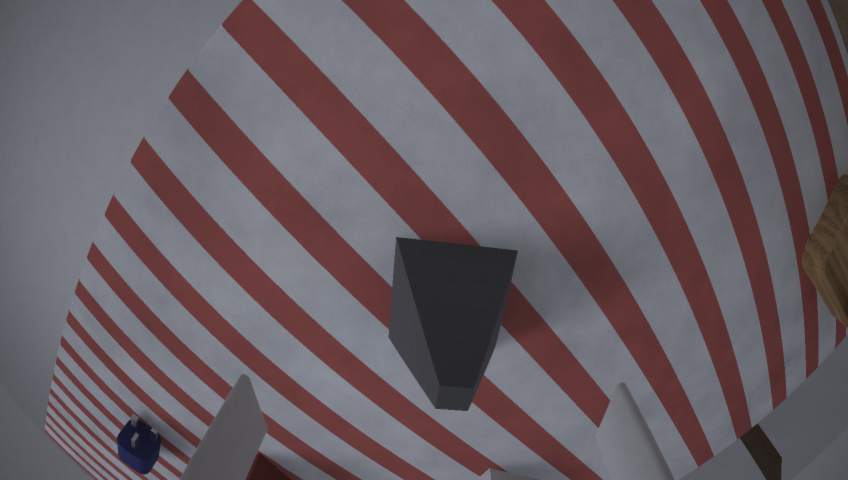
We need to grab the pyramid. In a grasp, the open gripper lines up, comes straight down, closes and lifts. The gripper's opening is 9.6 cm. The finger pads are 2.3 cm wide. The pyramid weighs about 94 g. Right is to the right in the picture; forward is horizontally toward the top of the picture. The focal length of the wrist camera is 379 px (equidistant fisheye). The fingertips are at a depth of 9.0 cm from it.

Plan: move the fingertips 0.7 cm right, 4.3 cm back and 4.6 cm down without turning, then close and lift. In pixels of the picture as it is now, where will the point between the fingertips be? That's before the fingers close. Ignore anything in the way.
(448, 407)

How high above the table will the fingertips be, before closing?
5.5 cm

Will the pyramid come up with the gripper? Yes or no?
No
